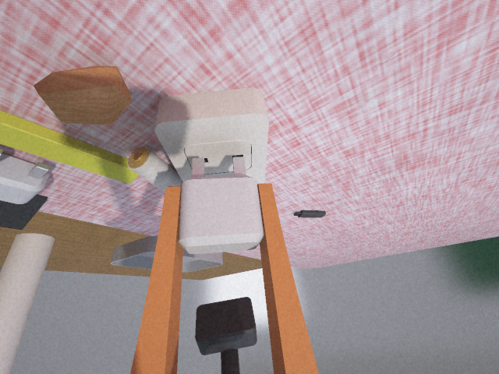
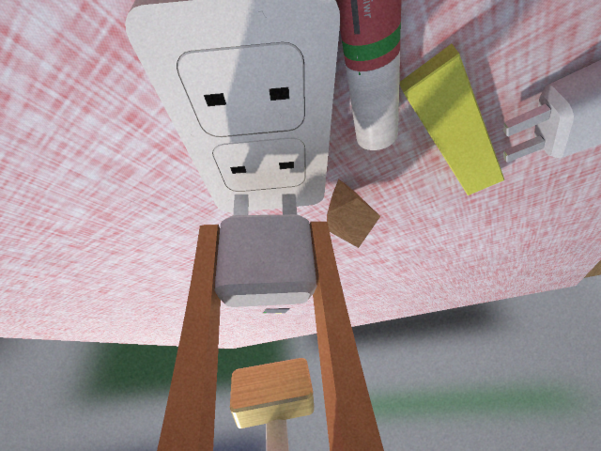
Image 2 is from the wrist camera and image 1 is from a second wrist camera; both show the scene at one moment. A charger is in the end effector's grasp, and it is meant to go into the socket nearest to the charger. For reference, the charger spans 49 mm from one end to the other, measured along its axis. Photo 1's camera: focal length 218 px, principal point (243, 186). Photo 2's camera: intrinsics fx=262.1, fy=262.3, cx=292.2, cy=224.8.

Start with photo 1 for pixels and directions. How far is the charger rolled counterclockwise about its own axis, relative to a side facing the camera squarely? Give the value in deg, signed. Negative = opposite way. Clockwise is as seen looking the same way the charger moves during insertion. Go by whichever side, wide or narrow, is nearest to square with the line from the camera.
-0.3

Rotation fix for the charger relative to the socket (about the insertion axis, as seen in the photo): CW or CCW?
CCW

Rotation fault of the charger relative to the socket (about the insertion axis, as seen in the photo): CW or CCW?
CW

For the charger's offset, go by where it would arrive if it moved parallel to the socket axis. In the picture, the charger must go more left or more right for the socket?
More right

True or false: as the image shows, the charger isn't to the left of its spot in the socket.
False

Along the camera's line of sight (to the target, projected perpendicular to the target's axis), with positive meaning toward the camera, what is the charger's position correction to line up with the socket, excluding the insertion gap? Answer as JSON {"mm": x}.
{"mm": -10.6}

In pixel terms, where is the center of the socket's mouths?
(220, 159)

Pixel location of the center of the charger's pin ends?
(218, 159)

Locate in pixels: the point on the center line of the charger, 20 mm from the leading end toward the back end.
(220, 190)

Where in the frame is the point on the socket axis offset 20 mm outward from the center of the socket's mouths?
(221, 187)

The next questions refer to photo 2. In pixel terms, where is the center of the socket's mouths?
(262, 167)

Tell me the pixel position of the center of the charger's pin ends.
(265, 195)

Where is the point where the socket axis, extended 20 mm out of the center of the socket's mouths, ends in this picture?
(263, 203)

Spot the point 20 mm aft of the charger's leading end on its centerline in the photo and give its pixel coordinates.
(265, 232)

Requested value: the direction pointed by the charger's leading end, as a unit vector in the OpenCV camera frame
[-0.07, -0.85, 0.52]

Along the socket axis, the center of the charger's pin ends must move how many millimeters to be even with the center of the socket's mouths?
8.0 mm

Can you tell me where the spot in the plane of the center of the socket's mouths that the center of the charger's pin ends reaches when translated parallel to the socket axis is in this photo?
(264, 182)

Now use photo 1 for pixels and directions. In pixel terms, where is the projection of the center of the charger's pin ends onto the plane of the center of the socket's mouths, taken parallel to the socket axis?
(218, 147)
